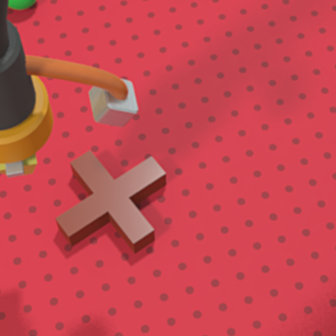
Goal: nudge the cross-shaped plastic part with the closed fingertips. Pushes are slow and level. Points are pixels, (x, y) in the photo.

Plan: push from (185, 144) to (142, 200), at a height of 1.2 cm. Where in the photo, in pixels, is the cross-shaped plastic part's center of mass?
(112, 201)

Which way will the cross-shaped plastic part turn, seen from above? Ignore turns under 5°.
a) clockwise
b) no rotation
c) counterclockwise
a
